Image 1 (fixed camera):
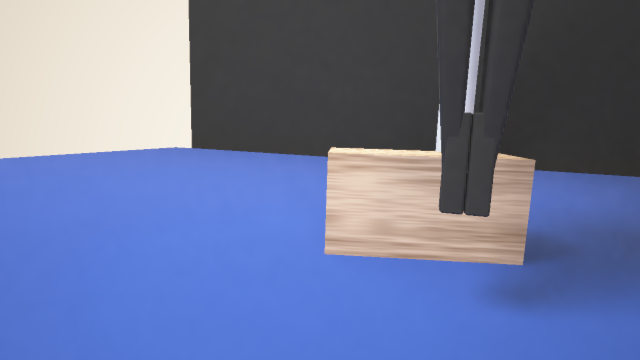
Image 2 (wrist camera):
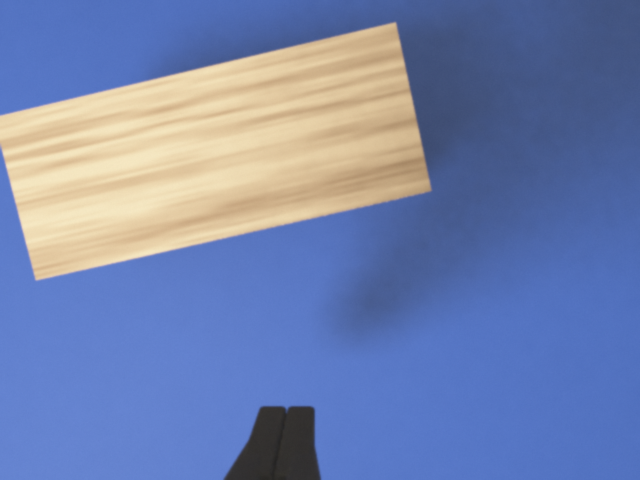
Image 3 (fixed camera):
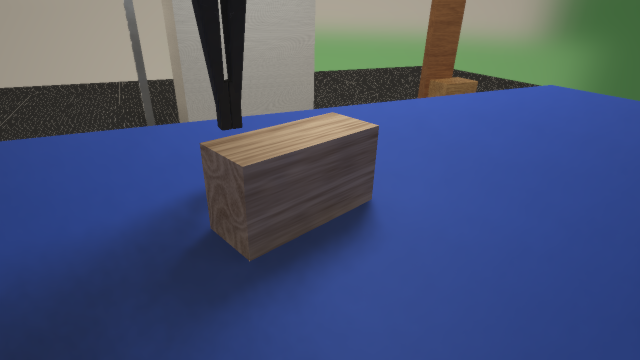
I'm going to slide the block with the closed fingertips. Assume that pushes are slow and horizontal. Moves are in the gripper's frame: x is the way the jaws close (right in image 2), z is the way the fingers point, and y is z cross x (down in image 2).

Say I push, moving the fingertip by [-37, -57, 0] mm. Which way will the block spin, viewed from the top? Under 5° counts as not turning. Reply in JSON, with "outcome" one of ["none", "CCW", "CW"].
{"outcome": "CW"}

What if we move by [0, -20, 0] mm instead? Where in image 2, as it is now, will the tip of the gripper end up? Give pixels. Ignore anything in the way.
[286, 342]
